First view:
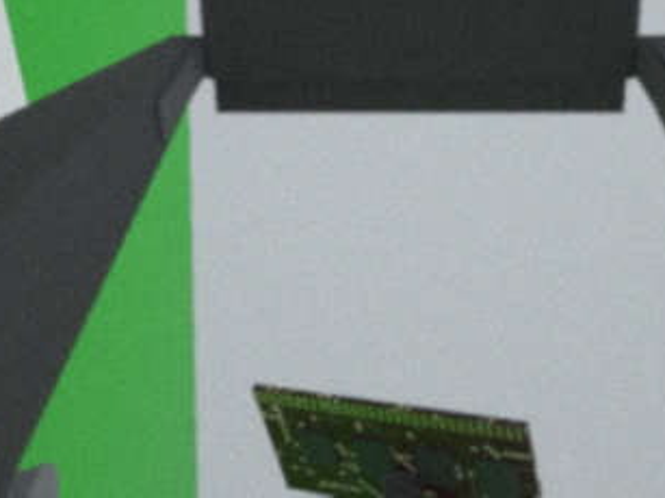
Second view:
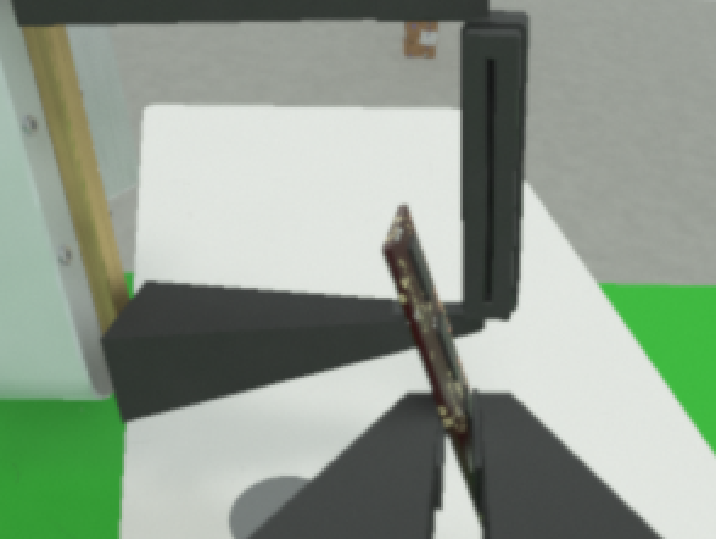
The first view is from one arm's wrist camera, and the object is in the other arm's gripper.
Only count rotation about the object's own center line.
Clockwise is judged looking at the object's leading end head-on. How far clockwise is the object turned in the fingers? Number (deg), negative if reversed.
18
